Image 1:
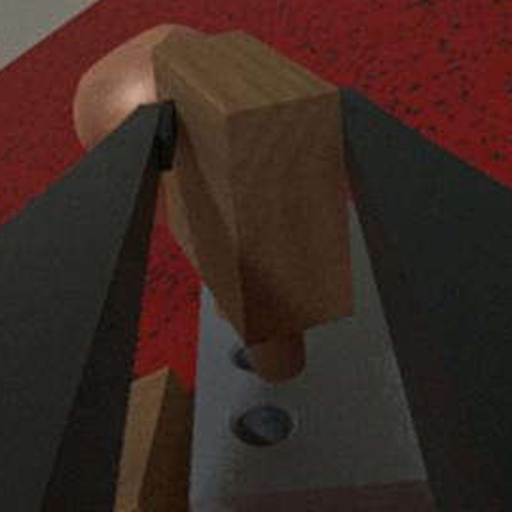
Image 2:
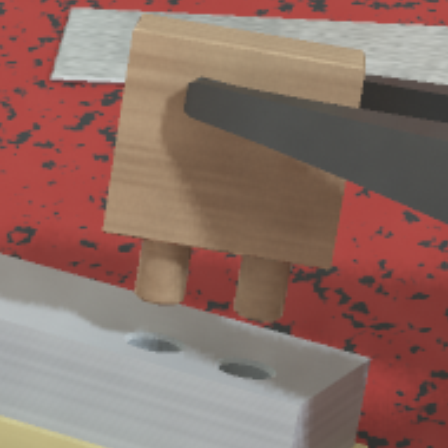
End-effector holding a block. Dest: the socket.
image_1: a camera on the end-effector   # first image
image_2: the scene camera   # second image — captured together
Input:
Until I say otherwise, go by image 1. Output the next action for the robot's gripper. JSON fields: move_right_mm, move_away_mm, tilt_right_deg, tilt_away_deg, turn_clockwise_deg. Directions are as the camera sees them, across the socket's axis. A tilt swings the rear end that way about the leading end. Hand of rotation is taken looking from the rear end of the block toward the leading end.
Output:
{"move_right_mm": -0.3, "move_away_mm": -0.1, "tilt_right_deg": 0, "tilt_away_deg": -1, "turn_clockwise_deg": 20}
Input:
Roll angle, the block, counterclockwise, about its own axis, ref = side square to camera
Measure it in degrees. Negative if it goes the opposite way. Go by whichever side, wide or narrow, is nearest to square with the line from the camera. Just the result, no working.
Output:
19
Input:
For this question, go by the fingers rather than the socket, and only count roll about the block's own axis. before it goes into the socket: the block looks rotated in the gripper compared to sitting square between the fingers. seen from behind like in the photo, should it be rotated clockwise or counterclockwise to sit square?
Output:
clockwise
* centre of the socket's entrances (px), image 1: (261, 384)
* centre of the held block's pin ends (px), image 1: (258, 337)
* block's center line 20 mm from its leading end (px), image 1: (248, 224)
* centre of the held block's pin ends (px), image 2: (208, 306)
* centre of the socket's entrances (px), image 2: (199, 355)
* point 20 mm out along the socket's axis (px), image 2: (219, 244)
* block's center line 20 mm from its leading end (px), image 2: (226, 195)
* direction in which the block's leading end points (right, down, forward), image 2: [-0.17, 0.96, 0.23]
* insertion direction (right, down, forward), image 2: [-0.18, 0.96, 0.23]
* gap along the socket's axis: 8.7 mm
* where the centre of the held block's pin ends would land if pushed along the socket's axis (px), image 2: (199, 354)
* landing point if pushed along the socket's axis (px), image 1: (263, 384)
